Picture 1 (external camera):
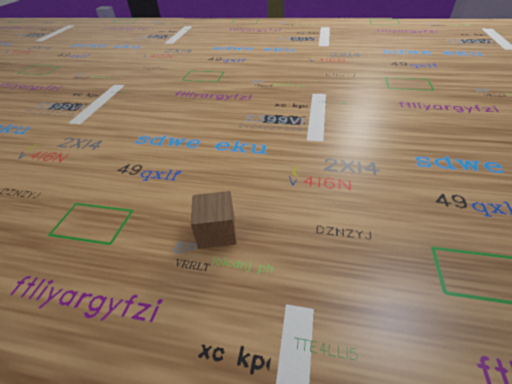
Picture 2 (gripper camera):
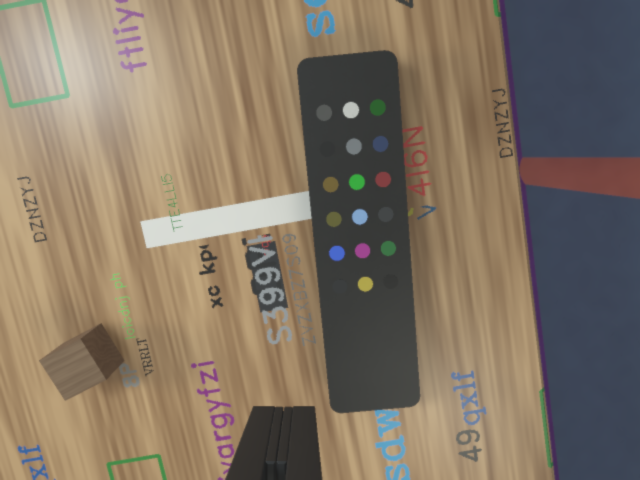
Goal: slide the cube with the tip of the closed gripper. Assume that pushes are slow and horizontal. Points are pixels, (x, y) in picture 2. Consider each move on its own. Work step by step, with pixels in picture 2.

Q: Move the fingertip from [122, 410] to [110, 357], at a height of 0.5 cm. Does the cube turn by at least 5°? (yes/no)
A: Center of mass: [83, 360]
Looking along the push, its line passes 1.0 cm right of the center of mass.
Pushing on the right turns it counterclockwise.
Answer: yes

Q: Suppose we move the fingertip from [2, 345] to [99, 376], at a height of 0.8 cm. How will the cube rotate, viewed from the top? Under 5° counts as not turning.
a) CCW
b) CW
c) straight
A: Center of mass: [83, 360]
Looking along the push, its line passes 0.8 cm right of the center of mass.
Pushing on the right turns it counterclockwise.
Answer: a
